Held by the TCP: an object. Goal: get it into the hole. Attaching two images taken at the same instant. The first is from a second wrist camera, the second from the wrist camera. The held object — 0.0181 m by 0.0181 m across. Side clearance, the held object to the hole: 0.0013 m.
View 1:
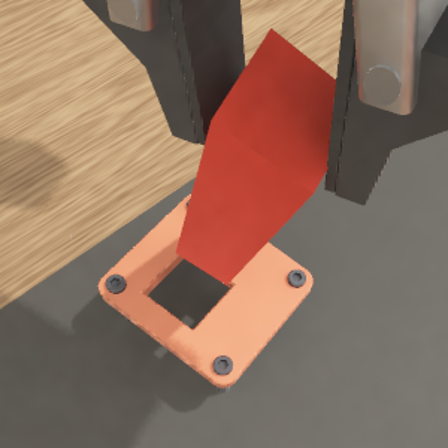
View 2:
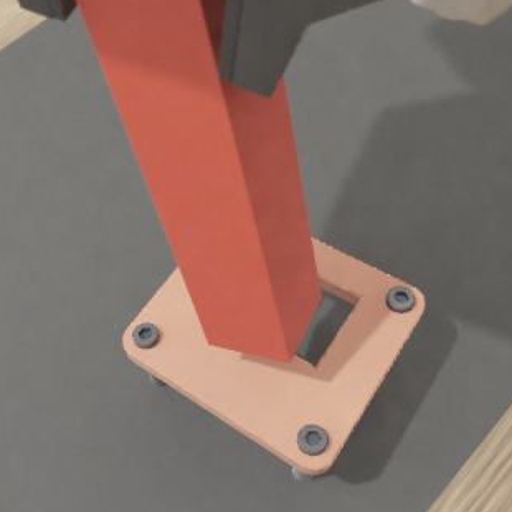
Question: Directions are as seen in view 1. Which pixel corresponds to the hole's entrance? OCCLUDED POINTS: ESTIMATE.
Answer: [188, 288]
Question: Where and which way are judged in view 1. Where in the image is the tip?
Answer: [216, 245]
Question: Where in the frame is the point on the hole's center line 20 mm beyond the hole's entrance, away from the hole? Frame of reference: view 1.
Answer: [183, 256]
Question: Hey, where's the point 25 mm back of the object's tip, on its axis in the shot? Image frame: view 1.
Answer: [231, 219]
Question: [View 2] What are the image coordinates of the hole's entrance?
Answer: [298, 308]
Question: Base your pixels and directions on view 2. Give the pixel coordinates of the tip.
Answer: [265, 321]
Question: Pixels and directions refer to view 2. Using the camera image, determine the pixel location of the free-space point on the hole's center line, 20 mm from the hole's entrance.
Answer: [305, 261]
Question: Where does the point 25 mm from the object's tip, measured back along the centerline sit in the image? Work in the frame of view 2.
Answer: [240, 230]
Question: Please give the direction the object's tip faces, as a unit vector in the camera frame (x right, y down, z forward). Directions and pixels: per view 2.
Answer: [0.29, 0.69, 0.66]
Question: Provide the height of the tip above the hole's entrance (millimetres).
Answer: 12
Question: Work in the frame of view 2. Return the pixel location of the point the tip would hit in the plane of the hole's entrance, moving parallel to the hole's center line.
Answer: [263, 346]
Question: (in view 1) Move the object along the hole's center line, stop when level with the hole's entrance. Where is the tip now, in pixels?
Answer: [217, 264]
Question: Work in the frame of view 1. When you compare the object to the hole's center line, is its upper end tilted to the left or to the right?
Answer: right
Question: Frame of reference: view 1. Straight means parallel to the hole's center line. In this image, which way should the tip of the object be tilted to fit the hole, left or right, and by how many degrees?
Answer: Right, 8 degrees
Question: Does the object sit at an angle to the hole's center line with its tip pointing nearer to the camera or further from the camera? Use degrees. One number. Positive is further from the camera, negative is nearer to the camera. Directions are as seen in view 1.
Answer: 17
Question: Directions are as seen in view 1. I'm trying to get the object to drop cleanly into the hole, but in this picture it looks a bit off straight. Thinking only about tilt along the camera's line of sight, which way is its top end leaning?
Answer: Toward the camera
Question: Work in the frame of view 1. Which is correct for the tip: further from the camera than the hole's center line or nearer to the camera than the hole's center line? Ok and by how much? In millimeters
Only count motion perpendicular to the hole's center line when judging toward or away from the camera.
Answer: 8 mm further
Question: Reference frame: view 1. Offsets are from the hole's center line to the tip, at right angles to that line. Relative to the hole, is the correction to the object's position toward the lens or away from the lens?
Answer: Toward the lens
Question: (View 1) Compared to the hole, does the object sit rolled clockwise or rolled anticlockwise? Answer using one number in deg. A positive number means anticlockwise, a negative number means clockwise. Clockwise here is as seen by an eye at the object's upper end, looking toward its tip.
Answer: 10
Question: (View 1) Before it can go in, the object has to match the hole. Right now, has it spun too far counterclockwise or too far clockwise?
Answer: counterclockwise
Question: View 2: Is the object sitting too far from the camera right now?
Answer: No
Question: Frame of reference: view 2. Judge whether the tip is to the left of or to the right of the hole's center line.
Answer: left
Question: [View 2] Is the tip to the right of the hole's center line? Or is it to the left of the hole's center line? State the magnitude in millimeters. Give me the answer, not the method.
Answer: 7 mm left
